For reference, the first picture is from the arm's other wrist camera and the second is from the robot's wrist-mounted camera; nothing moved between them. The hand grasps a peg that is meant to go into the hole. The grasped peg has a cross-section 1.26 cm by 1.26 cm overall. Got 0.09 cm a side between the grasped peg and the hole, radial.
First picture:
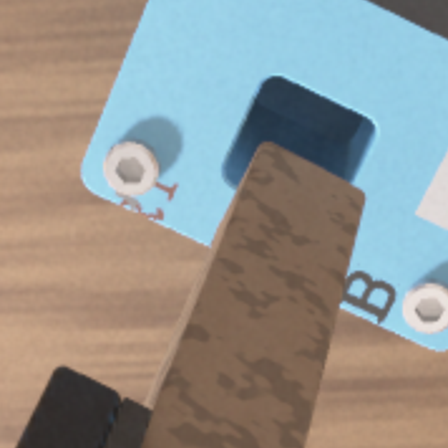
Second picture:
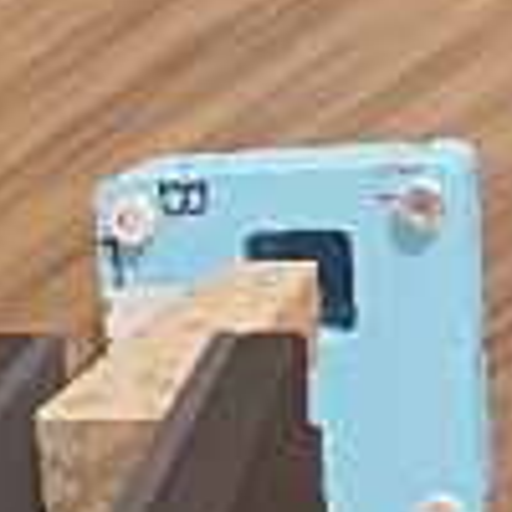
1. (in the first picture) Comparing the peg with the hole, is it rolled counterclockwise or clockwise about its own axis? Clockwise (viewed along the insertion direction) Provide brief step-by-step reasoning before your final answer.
Across its leading end, its midline runs from (244, 188) to (337, 236)
Matched to the hole, that would run from (243, 189) to (338, 235)
So it's rolled about 2° clockwise
Answer: clockwise
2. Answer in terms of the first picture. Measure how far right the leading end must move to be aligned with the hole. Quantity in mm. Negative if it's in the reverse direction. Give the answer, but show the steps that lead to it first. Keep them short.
Leading end at (291, 212), hole at (299, 152)
Gap along the axis ≈ 17.5 mm
Pushed straight in, it lands at (307, 154)
Its miss has a component of 8.4 px right
Scale that way ≈ 8.7 px/mm
Offset = 8.4 / 8.7 = 1.0 mm
Answer: -1.0
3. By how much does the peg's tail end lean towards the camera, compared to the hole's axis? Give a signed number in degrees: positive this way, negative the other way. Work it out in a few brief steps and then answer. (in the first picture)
Leading end at (291, 212)
30 mm back along its center line: (250, 336)
If it were straight, that would be at (256, 335)
The difference has a component of 3.0 px away from the camera
At about 9.72 px/mm, that's 3.0 / 9.72 = 0.3 mm
Its tail end leans asin(0.3 / 30) = 1° that way, so its leading end points towards the camera
Answer: -1
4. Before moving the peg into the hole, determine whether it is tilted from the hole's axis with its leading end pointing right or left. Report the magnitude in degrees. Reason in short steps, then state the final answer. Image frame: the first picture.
Leading end at (291, 212)
30 mm back along its center line: (250, 336)
If it were straight, that would be at (256, 335)
The difference has a component of 6.1 px left
At about 10.81 px/mm, that's 6.1 / 10.81 = 0.6 mm
Its tail end leans asin(0.6 / 30) = 1° that way, so its leading end points right
Answer: right, 1 deg
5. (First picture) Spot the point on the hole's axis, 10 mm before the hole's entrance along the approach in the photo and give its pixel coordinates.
(290, 184)
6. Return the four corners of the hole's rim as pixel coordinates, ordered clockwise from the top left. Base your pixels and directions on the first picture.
(267, 70), (382, 125), (329, 231), (218, 179)
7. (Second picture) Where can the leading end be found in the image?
(269, 311)
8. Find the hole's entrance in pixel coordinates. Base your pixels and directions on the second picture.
(299, 285)
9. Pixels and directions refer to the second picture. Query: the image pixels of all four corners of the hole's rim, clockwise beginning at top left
(242, 234), (349, 228), (356, 336), (250, 340)
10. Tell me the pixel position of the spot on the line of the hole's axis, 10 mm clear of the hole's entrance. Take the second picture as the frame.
(286, 298)
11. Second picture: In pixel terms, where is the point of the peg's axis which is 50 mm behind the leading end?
(186, 404)
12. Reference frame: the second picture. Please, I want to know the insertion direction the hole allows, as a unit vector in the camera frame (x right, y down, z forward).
[0.01, -0.27, 0.96]
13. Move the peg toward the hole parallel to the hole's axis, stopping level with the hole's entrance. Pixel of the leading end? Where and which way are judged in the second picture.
(292, 286)
